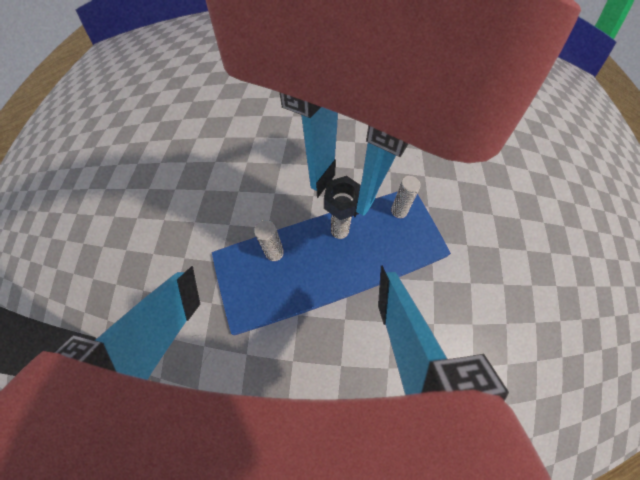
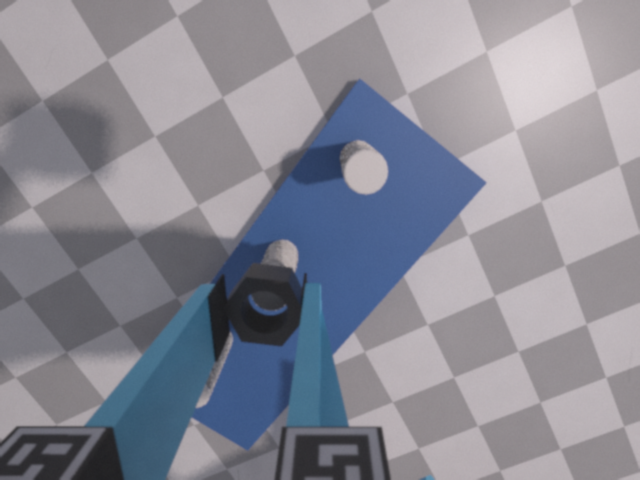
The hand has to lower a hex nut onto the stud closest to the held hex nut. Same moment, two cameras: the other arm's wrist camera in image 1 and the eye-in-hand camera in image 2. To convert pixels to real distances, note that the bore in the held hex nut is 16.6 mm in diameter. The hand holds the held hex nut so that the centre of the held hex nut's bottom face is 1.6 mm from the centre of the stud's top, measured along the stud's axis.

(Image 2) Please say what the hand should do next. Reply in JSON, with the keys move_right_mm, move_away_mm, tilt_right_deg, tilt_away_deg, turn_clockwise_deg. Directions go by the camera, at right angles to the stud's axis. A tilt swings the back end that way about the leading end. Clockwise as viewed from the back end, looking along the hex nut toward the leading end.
{"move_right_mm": 0.0, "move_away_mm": 0.0, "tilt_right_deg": 0, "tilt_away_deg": 0, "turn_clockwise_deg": 0}
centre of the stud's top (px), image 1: [342, 204]
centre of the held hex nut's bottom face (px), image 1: [342, 202]
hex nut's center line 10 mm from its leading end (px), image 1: [343, 195]
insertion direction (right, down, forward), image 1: [0.01, 0.41, 0.91]
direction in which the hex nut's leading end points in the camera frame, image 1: [0.01, 0.41, 0.91]
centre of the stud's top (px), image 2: [270, 293]
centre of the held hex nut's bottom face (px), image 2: [269, 295]
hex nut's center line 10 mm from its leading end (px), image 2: [265, 308]
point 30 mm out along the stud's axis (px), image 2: [257, 335]
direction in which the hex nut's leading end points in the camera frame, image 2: [0.02, -0.30, 0.95]
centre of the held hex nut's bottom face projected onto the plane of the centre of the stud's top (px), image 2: [270, 293]
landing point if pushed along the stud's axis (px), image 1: [342, 204]
